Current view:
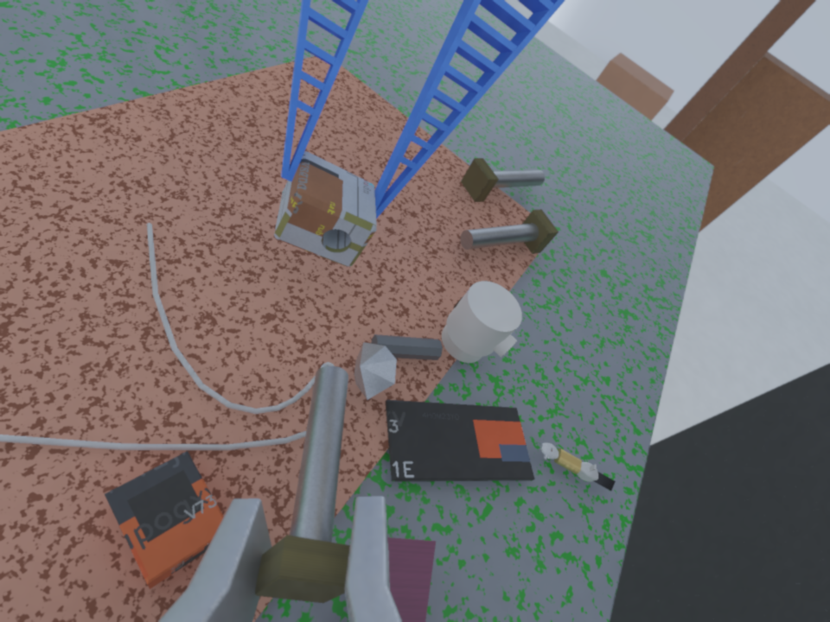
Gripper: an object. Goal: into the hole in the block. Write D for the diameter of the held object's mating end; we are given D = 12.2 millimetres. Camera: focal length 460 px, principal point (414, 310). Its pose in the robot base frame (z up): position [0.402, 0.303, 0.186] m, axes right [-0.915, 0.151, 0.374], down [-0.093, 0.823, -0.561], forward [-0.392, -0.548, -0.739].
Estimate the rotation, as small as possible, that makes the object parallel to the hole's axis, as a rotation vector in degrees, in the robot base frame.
[2, -1, 4]

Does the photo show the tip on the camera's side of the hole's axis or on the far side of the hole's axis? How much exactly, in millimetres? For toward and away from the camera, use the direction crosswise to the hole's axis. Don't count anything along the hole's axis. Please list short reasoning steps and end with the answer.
Tip at (332, 375), hole at (336, 241)
Gap along the axis ≈ 52.6 mm
Pushed straight in, it lands at (336, 279)
Its miss has a component of 38.1 px away from the camera
Scale that way ≈ 1.77 px/mm
Offset = 38.1 / 1.77 = 21.5 mm
=> far side, 21.5 mm

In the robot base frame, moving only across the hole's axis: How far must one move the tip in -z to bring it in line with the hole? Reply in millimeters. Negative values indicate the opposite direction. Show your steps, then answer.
Move right ≈ -0.5 mm, along [-0.97, 0.09, 0.22]
Move away from the camera ≈ -21.5 mm, along [-0.20, 0.15, -0.97]
z: -0.5 × 0.22 + -21.5 × -0.97 = 20.7 mm
=> -20.7

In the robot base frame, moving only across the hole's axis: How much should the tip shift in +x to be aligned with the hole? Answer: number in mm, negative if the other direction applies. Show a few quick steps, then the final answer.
Move right ≈ -0.5 mm, along [-0.97, 0.09, 0.22]
Move away from the camera ≈ -21.5 mm, along [-0.20, 0.15, -0.97]
x: -0.5 × -0.97 + -21.5 × -0.2 = 4.8 mm
=> +4.8

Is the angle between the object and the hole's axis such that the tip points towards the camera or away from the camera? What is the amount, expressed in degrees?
towards, 1°

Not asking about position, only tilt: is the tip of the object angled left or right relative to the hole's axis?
right

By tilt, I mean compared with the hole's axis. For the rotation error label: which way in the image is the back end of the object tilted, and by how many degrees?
Left, 4°

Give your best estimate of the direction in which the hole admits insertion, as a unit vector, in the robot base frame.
[-0.12, -0.98, -0.13]

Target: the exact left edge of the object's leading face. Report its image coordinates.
(315, 374)

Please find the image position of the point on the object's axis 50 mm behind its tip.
(313, 514)

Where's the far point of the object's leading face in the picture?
(331, 384)

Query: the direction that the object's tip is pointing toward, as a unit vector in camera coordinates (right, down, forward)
[-0.01, -0.73, 0.68]

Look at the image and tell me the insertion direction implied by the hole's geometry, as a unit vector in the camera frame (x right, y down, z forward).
[-0.09, -0.72, 0.68]

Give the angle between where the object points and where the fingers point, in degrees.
21°

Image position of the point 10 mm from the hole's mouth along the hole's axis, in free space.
(335, 256)

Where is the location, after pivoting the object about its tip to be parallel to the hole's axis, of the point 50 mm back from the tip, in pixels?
(326, 513)
